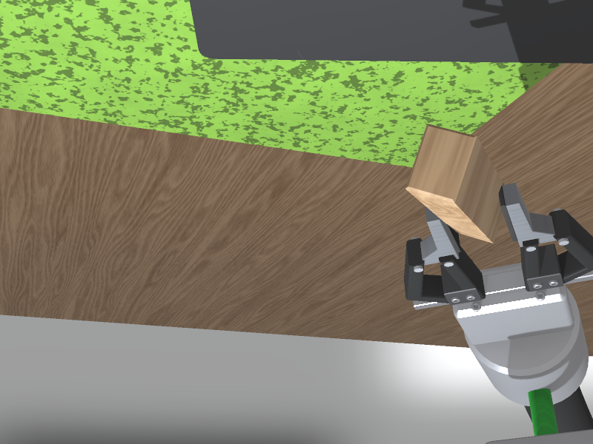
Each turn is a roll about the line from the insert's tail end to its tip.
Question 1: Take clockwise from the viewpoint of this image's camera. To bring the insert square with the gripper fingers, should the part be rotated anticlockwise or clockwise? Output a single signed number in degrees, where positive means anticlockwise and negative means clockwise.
28
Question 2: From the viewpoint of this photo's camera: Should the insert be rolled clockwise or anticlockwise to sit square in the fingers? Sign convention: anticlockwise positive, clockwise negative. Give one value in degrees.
28
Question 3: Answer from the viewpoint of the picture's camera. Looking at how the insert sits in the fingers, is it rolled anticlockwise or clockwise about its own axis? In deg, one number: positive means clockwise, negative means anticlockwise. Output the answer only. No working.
28
